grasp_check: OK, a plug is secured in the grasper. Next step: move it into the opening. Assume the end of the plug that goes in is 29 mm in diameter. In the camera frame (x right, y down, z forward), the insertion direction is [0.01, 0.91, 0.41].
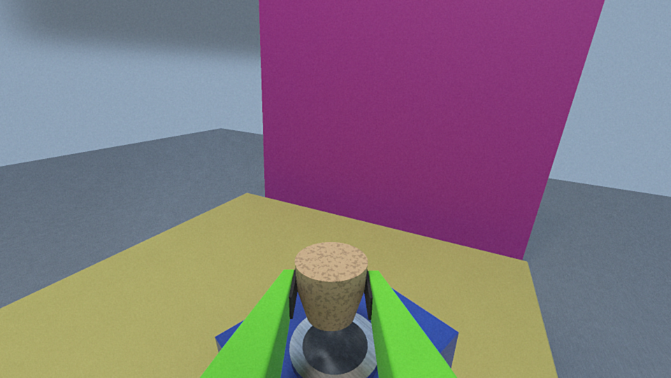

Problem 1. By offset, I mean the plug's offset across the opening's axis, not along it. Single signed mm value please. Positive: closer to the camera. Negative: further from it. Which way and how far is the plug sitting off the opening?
-6.0
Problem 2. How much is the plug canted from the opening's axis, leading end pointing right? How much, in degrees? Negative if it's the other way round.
-2
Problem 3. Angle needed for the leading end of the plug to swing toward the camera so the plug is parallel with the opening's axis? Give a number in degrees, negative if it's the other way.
-6
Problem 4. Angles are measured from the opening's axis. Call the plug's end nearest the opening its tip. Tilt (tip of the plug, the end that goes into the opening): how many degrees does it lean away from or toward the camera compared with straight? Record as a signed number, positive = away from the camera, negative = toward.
-6°
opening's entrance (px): (335, 343)
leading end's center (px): (330, 312)
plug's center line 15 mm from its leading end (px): (331, 284)
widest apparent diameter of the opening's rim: 65 px
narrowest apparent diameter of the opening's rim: 57 px
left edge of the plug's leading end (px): (306, 312)
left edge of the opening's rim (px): (302, 344)
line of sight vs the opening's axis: 39°
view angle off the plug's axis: 49°
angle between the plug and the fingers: 90°
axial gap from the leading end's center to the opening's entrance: 12.1 mm
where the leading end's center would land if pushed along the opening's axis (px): (331, 332)
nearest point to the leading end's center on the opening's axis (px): (334, 323)
